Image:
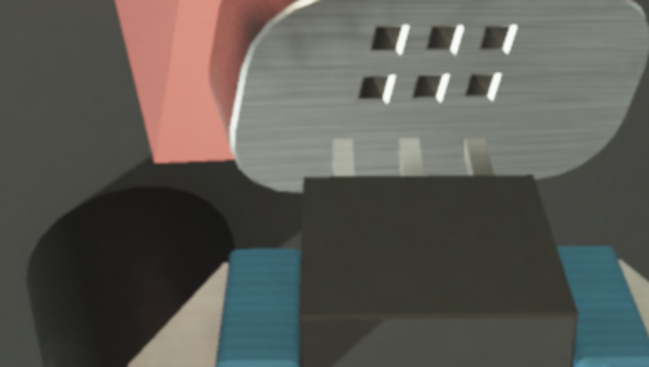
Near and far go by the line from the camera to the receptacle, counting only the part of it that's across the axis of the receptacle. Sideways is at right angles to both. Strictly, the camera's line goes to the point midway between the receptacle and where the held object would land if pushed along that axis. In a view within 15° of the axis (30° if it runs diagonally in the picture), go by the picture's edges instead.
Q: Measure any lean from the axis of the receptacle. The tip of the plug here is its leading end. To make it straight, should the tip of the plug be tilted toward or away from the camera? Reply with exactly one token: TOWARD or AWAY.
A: TOWARD
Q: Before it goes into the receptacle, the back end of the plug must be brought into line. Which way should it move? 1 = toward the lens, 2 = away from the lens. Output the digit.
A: 2
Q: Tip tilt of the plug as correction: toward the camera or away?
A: As correction, the tip should be tilted 17° toward the camera.
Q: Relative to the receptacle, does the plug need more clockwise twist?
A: Yes.
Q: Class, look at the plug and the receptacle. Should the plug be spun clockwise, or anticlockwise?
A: clockwise
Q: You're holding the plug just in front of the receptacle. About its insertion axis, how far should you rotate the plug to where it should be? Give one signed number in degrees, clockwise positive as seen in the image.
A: +10°
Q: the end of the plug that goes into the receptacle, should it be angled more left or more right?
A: left
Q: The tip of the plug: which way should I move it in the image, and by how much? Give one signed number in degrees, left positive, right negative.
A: 10°
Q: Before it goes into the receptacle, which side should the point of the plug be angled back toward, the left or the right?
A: It should be angled back toward the left.
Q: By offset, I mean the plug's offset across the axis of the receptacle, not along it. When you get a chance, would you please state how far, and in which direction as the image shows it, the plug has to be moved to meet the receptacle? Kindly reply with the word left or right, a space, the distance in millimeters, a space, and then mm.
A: right 10.3 mm
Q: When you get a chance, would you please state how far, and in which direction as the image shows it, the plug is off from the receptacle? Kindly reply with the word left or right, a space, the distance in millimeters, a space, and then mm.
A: left 10.3 mm
